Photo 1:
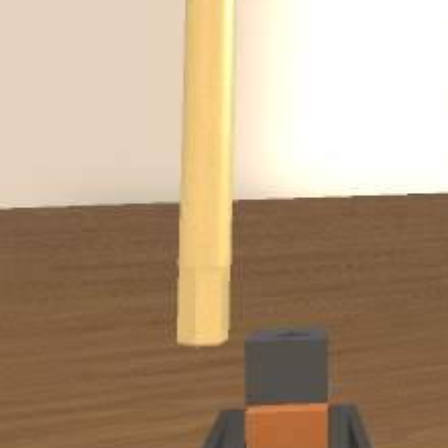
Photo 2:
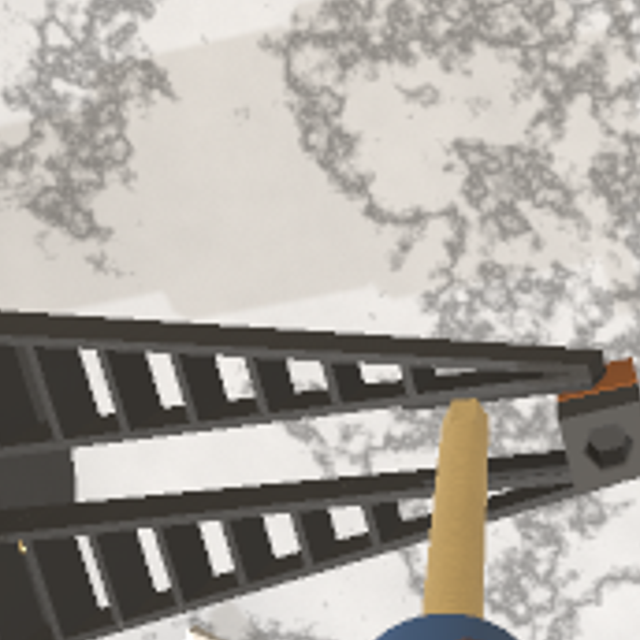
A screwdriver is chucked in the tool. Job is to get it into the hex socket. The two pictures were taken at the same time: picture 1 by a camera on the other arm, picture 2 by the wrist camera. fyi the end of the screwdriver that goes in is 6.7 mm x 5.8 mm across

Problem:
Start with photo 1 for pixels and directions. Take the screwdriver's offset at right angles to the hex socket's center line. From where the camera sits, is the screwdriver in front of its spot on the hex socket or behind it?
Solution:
in front
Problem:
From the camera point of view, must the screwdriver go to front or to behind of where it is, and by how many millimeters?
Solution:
To behind, 18 mm
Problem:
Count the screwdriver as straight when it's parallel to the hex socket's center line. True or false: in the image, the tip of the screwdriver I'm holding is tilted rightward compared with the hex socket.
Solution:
False
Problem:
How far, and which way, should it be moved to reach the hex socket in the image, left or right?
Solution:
12 mm right
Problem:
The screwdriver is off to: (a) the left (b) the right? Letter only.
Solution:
a
